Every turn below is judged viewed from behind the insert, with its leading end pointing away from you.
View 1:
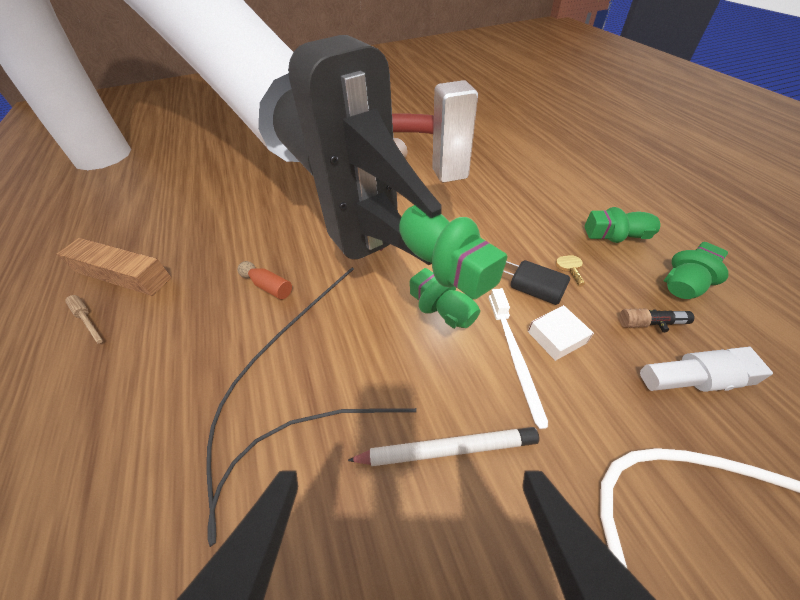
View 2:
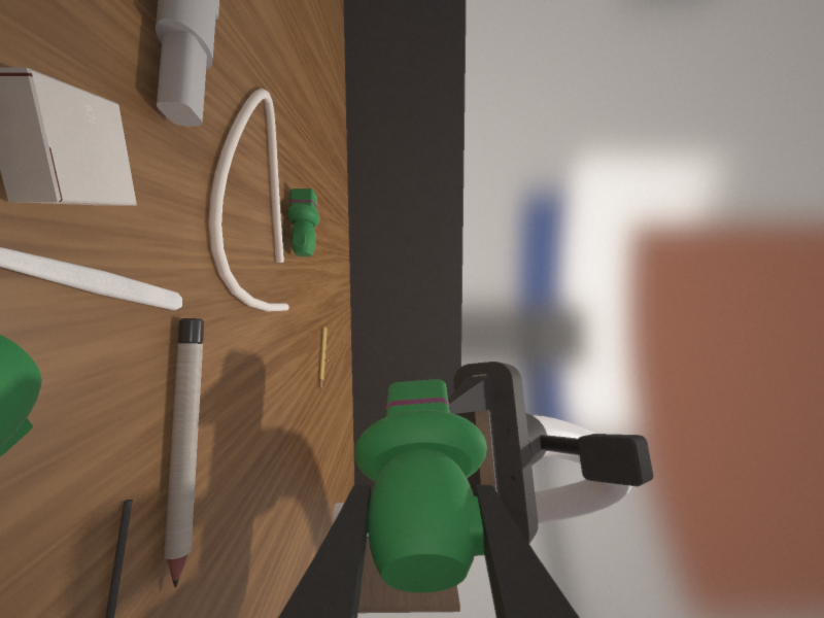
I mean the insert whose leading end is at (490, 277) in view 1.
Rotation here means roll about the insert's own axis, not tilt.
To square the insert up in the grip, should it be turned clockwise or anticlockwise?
Clockwise
